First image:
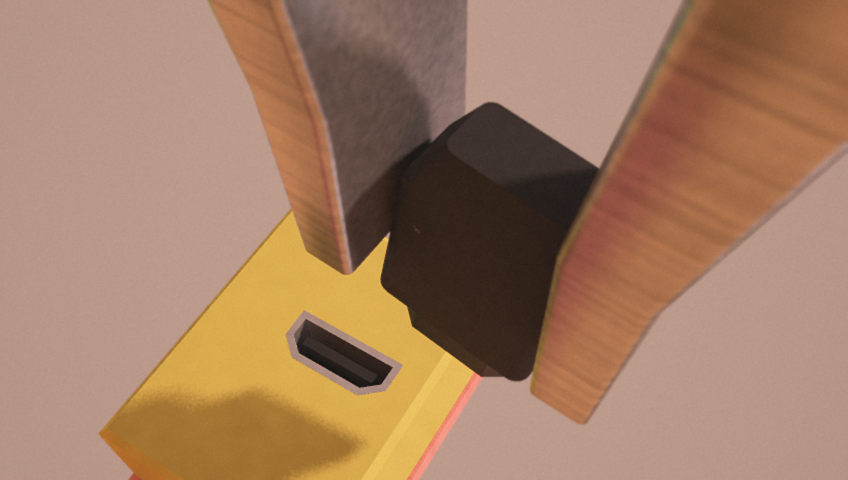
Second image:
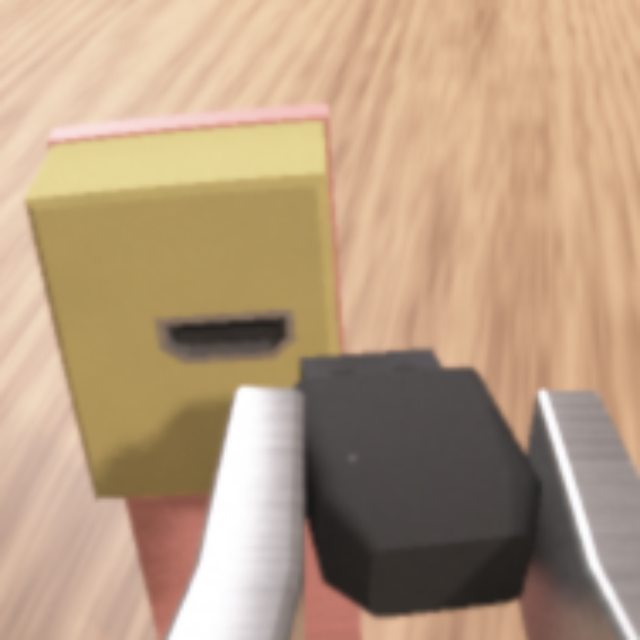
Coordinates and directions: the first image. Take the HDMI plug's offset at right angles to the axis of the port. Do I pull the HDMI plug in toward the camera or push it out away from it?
Push it out away from the camera, 6.9 mm.
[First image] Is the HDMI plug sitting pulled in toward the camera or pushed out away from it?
Pulled in toward the camera, 6.9 mm.
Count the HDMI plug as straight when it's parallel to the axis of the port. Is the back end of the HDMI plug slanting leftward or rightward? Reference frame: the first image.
It slants rightward.
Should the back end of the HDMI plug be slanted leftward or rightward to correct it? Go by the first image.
It should be slanted leftward.
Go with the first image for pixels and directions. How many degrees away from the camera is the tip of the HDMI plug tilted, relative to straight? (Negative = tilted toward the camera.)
3.2°
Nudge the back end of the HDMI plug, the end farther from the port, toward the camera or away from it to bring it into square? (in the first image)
Away from it
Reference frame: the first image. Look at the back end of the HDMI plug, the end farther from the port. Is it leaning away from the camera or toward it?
Toward it
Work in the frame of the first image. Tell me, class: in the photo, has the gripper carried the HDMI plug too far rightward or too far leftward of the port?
It has carried it too far rightward.
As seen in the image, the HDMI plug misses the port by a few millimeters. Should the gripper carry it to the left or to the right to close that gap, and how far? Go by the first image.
To the left, 14.7 mm
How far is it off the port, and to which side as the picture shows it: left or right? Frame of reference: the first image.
14.7 mm to the right
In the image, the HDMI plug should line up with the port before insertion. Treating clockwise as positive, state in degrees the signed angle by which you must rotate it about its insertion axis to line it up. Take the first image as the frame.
-4.5°
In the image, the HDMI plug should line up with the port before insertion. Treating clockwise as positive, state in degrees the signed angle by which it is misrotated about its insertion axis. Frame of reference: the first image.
+4.5°
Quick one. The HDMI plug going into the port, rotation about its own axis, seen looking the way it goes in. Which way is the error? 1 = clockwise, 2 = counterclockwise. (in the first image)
1
